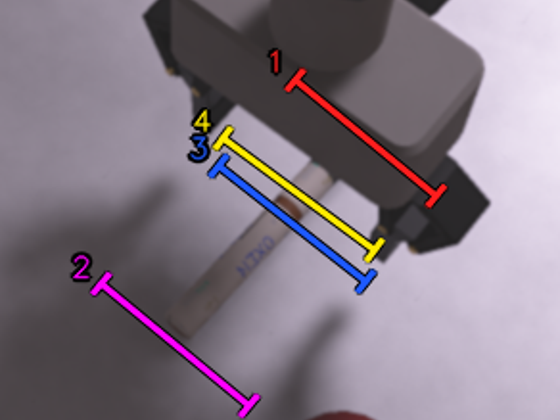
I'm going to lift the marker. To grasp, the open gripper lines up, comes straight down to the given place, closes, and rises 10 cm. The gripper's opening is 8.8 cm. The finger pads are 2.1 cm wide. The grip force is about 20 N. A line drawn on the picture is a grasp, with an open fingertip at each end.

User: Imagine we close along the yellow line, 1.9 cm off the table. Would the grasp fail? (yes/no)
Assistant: yes
